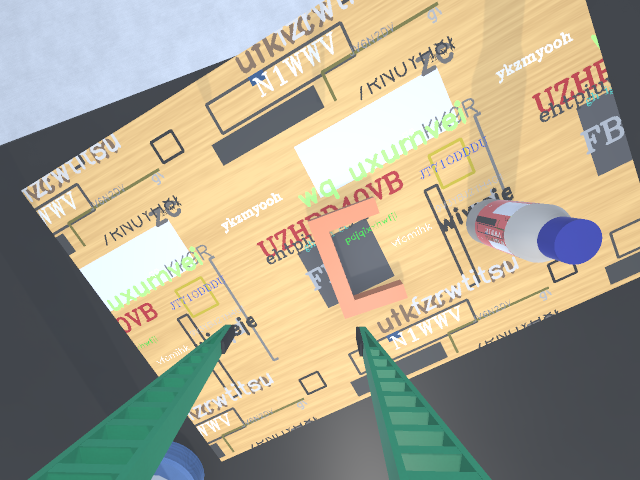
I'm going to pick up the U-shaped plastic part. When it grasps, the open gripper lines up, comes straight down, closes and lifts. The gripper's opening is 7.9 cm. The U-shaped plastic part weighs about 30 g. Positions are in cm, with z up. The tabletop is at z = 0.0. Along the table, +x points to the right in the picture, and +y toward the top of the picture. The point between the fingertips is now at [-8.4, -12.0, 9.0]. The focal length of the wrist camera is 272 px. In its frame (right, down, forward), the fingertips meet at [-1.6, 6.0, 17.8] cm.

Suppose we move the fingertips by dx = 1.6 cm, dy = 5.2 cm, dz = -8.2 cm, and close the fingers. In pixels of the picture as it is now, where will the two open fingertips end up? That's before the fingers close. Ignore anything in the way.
[278, 230] and [364, 231]

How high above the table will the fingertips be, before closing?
0.8 cm

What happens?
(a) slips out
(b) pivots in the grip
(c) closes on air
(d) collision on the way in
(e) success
e

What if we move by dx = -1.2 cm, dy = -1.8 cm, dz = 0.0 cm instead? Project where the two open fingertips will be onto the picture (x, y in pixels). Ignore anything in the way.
[218, 354] and [336, 356]

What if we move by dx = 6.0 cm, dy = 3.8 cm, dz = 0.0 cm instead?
[326, 274] and [454, 276]
